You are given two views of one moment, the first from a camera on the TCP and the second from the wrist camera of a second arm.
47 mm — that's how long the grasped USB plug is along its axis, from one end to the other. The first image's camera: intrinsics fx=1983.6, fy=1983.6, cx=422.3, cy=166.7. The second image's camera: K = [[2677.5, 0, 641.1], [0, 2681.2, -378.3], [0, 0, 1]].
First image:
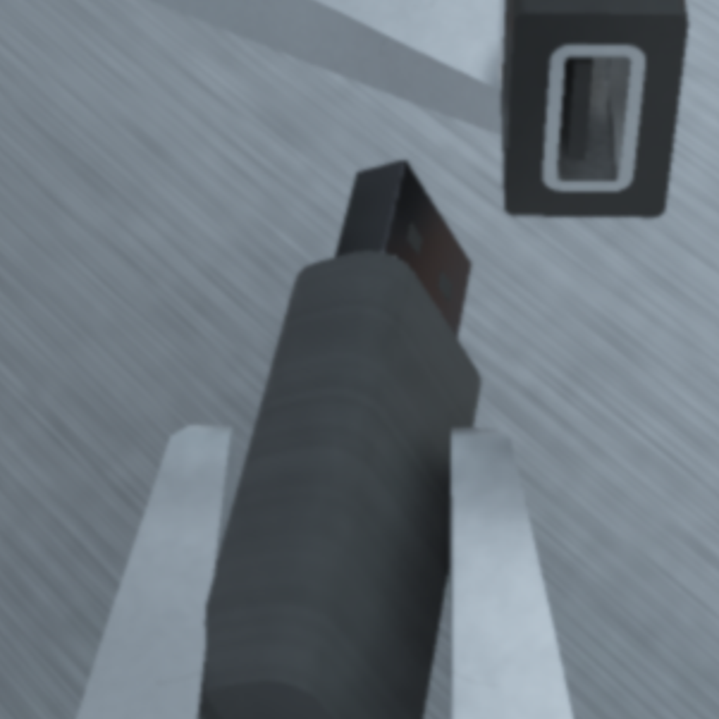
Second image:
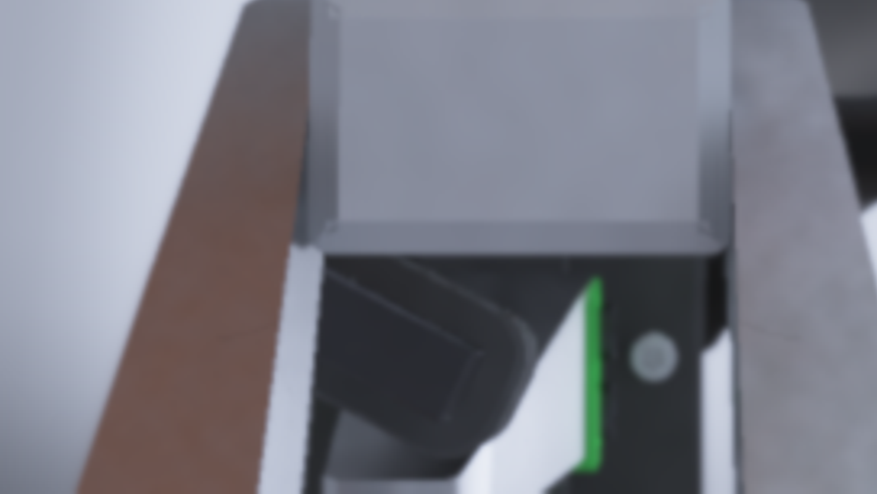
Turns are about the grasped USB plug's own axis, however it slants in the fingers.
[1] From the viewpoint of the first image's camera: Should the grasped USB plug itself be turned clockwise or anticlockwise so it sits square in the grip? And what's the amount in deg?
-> 27° clockwise
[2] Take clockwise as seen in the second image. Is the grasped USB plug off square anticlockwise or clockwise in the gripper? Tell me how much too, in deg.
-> 27° clockwise
